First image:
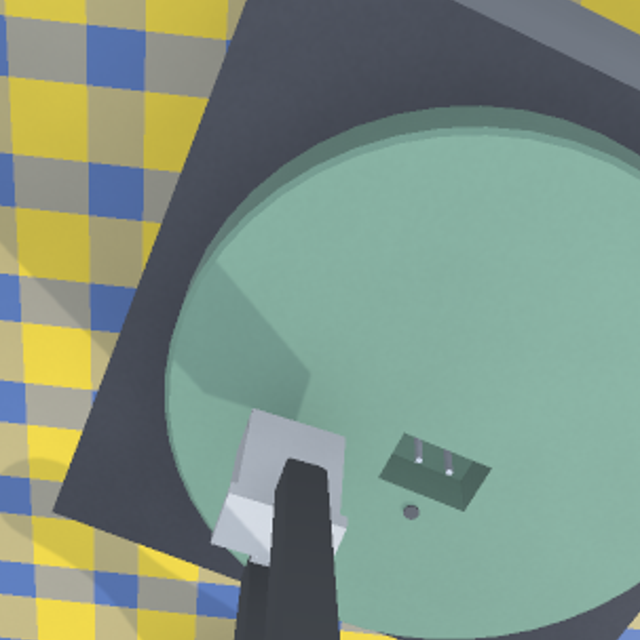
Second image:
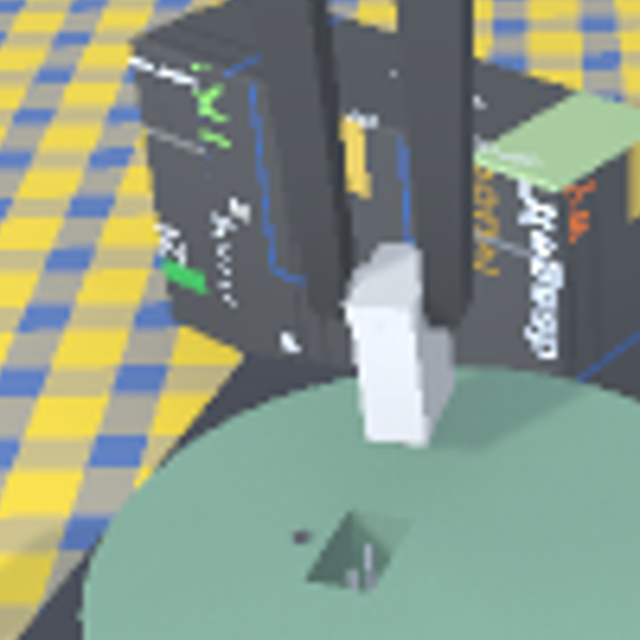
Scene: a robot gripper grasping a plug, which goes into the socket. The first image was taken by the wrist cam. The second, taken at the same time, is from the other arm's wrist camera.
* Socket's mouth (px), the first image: (434, 473)
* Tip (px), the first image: (290, 443)
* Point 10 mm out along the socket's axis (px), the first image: (438, 520)
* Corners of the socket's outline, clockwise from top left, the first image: (404, 432), (492, 468), (464, 511), (377, 477)
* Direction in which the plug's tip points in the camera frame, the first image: [0.07, -0.59, 0.81]
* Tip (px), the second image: (411, 414)
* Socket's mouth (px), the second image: (359, 549)
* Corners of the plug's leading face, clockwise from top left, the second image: (397, 383), (454, 387), (427, 447), (367, 442)
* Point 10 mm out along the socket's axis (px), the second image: (352, 471)
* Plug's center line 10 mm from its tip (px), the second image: (402, 337)
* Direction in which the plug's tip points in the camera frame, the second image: [0.07, 0.85, 0.53]
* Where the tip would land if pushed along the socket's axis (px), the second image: (414, 444)
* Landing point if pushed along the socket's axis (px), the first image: (293, 425)
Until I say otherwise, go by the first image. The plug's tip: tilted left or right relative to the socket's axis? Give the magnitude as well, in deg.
0.8° right
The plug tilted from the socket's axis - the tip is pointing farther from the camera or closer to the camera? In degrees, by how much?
2.0° closer
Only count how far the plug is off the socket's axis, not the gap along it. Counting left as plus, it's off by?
17.4 mm
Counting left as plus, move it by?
-17.4 mm
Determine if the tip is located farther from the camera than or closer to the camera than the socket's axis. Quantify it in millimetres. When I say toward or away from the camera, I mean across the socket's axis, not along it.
6.5 mm closer
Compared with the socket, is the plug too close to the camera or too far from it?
Too close
